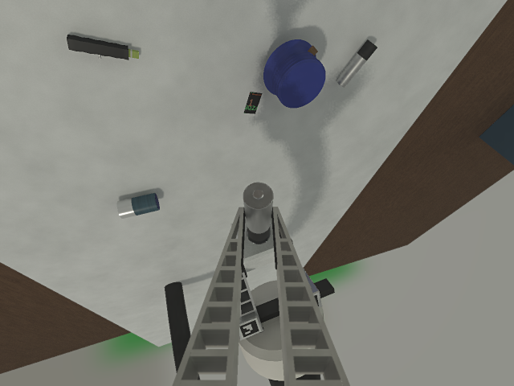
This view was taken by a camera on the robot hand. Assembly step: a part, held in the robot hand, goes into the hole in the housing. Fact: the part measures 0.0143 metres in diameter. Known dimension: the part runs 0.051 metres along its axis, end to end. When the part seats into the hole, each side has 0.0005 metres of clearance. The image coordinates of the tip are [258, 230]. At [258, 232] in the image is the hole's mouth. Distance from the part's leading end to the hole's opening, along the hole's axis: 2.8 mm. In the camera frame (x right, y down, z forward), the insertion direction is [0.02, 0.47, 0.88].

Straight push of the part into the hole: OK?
Yes. It's lined up and straight, so guide it straight in.
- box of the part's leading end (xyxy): [247, 220, 269, 241]
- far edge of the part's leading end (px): [258, 220]
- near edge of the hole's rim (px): [258, 243]
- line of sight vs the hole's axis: 18.6 degrees
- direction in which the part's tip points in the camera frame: [0.02, 0.47, 0.88]
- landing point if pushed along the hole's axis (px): [258, 232]
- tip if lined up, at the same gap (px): [258, 230]
